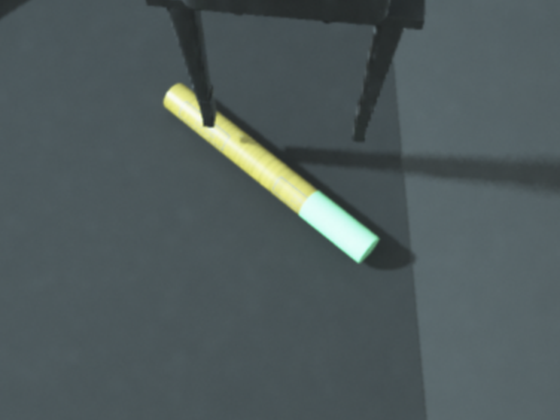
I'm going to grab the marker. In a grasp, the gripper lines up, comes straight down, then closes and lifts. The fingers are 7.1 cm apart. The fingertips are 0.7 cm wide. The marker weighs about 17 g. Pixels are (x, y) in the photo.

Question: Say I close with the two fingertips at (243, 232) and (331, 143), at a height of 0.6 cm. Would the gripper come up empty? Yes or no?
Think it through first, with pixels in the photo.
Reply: Way in: clear.
The fingers overlap it by 1.0 cm from their tips.
Width at the pads: 1.5 cm
Once gripped, the pads press on it head-on.
Weight: about 17 g
Center of mass: (267, 170), 1.5 cm horizontally from the middle of where it's gripped
The pads can hold that.
Answer: No
